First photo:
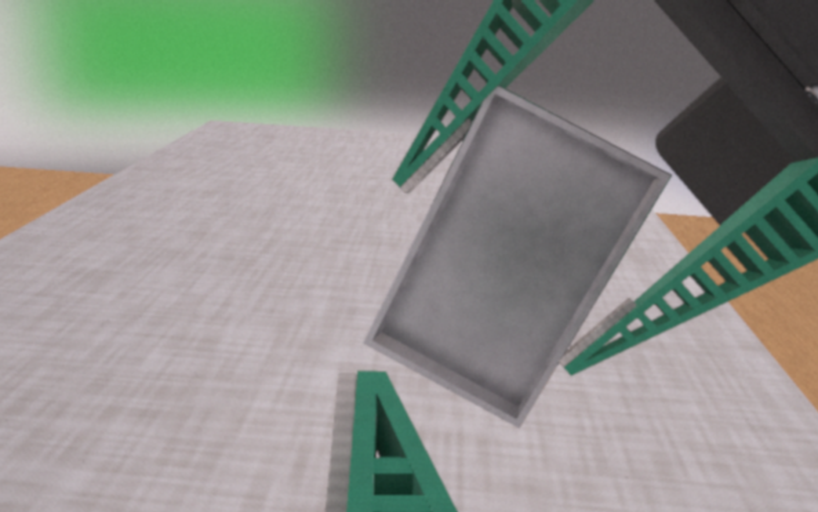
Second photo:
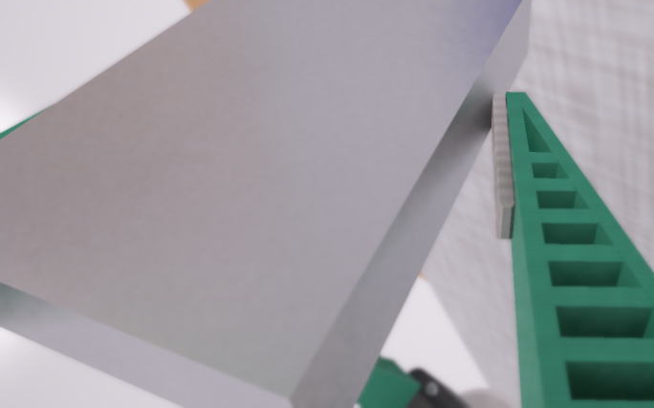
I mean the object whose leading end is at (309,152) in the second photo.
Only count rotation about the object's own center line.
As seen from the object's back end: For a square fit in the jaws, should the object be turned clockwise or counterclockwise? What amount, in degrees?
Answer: counterclockwise, 19.2 degrees
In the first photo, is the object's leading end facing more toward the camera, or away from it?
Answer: toward
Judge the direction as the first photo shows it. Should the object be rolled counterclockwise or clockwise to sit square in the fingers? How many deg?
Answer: clockwise, 19.2 degrees
